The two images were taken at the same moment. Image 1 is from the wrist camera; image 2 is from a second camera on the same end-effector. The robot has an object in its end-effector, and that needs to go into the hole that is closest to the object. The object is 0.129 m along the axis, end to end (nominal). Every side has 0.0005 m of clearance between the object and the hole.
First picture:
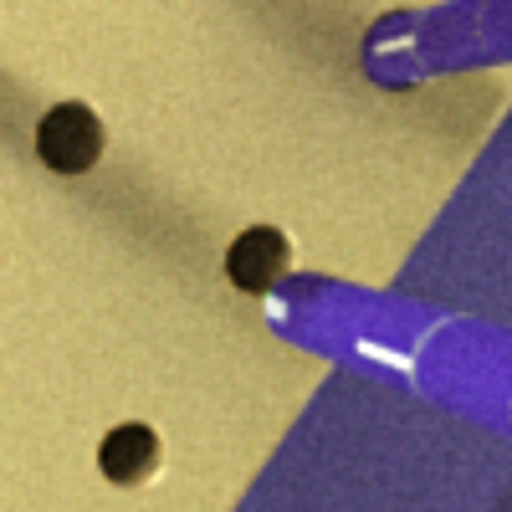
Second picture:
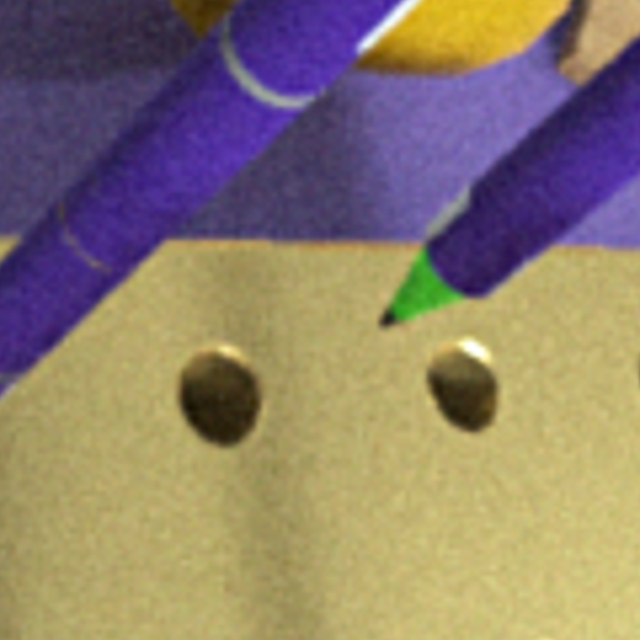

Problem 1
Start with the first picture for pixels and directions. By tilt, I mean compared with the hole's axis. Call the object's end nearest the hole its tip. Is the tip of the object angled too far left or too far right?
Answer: Too far left

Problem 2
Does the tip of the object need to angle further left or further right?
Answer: Further right

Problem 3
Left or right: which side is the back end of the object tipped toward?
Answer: Right

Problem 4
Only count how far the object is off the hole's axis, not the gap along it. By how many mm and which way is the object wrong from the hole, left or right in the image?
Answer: 3.8 mm left

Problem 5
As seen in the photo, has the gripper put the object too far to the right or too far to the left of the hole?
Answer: It has put it too far to the left.

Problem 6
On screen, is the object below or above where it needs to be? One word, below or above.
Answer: below

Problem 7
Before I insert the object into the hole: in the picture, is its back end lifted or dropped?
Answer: Dropped

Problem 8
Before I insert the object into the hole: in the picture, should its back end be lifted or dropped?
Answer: Lifted

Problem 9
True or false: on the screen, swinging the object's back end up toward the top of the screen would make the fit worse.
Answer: False
